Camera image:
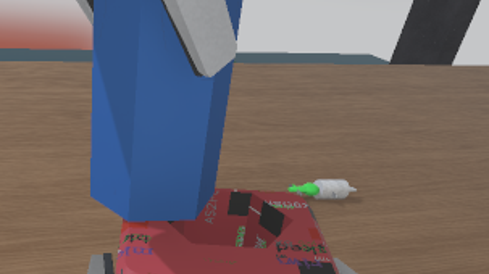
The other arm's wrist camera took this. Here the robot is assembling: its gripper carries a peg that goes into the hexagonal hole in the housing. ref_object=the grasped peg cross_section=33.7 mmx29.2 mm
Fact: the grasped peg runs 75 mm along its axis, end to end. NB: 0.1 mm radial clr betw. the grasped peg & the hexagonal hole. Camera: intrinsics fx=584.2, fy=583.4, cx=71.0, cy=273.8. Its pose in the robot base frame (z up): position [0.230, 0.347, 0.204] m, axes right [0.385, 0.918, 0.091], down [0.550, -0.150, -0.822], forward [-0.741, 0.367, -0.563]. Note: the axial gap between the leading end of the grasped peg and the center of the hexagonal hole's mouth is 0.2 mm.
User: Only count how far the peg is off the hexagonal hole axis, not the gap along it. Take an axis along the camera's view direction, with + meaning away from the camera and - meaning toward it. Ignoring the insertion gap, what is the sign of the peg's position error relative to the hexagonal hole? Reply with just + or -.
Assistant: +

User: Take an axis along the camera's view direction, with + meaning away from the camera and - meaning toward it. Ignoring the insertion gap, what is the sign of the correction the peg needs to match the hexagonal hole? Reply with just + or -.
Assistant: -

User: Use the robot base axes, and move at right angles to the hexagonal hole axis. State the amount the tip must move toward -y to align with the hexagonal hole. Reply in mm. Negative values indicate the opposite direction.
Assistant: -10.8

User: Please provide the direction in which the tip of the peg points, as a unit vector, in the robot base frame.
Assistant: [0.04, 0.08, -1.00]

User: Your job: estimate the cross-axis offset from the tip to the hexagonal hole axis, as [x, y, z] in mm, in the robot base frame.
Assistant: [17.5, 10.8, 1.7]

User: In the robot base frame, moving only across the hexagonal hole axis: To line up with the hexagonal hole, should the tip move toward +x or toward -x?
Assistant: +x

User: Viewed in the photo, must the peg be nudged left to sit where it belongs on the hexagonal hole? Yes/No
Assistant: No

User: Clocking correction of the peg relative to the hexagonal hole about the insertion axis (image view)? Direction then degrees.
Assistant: CW 10.7 deg

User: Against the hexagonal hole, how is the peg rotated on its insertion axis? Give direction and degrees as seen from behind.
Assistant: Anticlockwise 10.7°

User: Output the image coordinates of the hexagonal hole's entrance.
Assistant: [224, 216]

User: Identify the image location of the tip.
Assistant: [152, 194]

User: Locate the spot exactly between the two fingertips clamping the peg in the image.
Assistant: [168, 55]

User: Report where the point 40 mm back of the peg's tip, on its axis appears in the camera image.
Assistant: [165, 38]

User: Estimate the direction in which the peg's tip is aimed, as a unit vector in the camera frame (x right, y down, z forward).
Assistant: [0.00, 0.83, 0.56]

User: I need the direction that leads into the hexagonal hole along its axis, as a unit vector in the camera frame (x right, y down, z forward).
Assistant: [0.00, 0.83, 0.56]

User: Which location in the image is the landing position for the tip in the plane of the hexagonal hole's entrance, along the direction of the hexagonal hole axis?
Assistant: [152, 195]

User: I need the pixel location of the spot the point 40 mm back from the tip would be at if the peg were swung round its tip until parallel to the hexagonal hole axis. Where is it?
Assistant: [164, 38]

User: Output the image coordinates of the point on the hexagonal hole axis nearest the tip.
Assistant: [224, 215]

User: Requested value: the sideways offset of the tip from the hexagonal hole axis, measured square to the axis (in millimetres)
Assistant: 20.6 mm
